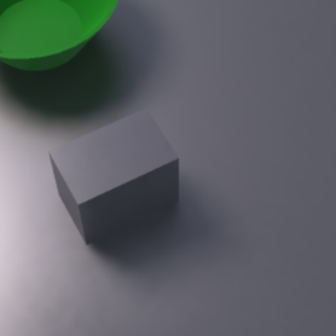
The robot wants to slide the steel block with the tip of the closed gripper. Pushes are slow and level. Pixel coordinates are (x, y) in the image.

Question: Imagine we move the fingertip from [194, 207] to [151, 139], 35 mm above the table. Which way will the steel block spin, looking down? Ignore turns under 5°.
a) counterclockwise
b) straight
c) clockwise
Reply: a
